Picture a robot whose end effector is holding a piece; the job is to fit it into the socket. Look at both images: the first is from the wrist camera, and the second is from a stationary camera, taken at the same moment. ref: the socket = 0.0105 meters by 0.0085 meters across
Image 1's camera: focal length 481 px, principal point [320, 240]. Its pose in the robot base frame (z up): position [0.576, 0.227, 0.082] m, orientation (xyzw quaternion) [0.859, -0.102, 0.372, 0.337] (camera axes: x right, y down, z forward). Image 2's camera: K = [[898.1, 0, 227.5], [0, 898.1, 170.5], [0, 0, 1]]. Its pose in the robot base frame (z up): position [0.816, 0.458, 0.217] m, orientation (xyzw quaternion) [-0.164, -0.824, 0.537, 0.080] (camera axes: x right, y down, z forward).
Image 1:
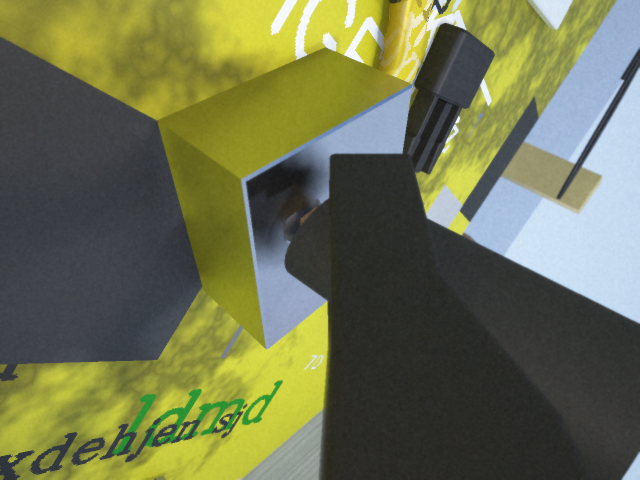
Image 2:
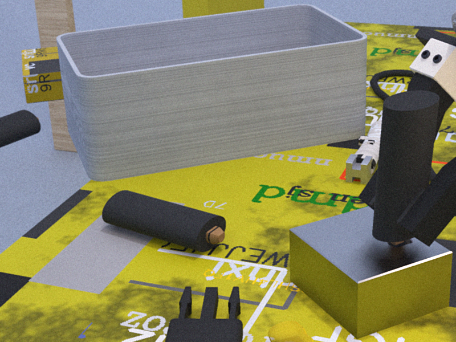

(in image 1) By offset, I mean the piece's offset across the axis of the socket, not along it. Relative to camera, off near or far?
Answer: Far
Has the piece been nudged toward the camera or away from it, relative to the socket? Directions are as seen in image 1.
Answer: Away from it
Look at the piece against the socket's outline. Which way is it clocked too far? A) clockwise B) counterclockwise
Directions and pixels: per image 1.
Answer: B
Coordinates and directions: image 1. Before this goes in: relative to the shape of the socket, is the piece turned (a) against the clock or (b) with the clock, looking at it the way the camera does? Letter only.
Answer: a
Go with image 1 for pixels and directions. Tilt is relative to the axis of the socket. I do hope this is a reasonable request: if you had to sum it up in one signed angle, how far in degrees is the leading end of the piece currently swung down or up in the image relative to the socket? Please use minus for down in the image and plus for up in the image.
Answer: -3°
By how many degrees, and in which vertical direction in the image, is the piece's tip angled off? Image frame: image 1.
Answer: 3° down
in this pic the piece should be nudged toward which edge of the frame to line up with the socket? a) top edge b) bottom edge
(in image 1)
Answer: b
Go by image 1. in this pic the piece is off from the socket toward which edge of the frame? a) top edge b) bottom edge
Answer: a
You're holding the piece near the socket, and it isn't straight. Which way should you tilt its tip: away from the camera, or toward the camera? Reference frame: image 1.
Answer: toward
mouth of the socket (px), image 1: [303, 221]
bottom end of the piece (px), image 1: [309, 218]
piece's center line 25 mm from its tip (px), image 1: [403, 274]
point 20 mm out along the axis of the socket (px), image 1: [375, 271]
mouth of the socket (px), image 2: [399, 241]
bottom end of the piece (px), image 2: [397, 241]
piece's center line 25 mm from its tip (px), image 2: [402, 191]
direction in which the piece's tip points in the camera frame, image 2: [0.00, 0.88, 0.48]
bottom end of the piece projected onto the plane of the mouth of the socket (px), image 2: [397, 242]
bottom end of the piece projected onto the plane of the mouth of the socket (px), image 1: [308, 217]
